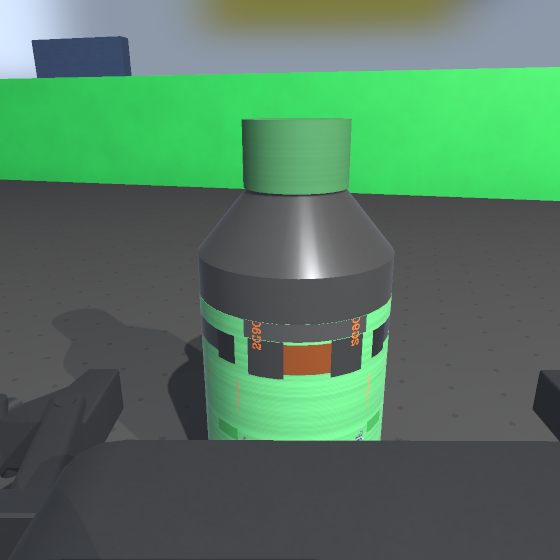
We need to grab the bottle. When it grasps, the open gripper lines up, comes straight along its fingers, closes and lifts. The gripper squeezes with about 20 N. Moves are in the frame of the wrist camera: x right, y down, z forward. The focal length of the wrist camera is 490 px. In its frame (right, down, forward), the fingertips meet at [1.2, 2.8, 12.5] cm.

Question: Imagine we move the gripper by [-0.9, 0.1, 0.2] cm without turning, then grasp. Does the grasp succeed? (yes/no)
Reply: no

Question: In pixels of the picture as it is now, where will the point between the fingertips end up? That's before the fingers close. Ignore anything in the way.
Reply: [293, 392]

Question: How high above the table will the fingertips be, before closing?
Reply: 4.6 cm

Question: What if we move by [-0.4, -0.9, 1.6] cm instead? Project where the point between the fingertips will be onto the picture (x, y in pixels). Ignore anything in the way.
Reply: [307, 347]

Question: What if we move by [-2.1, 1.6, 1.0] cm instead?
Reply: [249, 441]

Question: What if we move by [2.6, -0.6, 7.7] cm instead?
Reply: [373, 333]

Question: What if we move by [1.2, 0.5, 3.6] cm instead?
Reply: [352, 381]
